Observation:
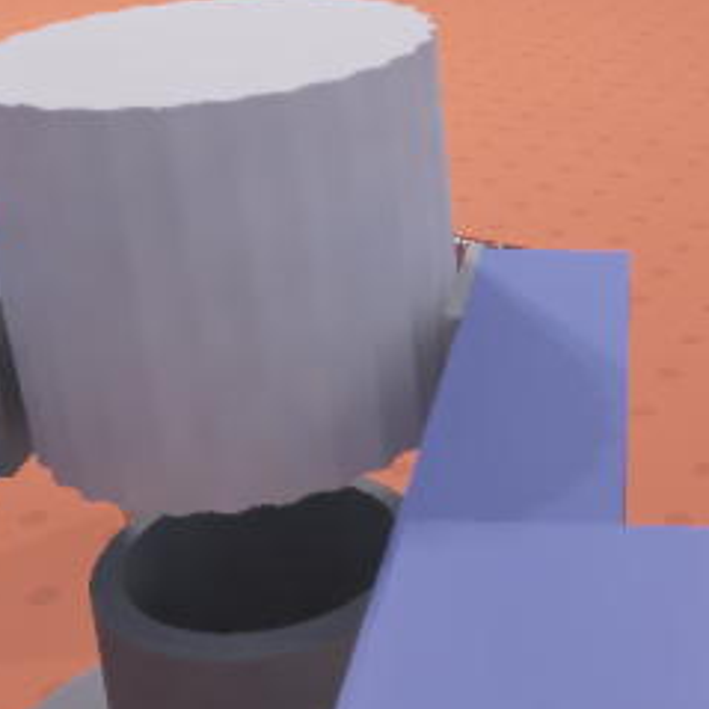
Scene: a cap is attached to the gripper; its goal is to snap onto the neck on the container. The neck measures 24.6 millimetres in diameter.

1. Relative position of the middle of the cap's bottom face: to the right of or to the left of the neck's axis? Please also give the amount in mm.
1 mm right

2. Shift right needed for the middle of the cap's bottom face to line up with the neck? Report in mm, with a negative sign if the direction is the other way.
-1
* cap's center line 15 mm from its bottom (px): (228, 209)
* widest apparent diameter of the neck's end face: 330 px
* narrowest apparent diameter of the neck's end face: 176 px
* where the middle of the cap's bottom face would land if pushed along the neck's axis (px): (269, 512)

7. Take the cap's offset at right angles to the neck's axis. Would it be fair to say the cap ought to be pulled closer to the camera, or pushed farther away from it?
pulled

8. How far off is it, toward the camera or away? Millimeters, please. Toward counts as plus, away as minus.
-5 mm
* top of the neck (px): (263, 548)
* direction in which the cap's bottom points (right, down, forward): [0.04, 0.93, 0.36]
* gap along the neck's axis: 10 mm

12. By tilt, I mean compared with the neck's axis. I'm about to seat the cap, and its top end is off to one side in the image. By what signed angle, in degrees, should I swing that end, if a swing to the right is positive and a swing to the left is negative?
2°
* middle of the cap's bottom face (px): (256, 396)
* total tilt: 2 degrees
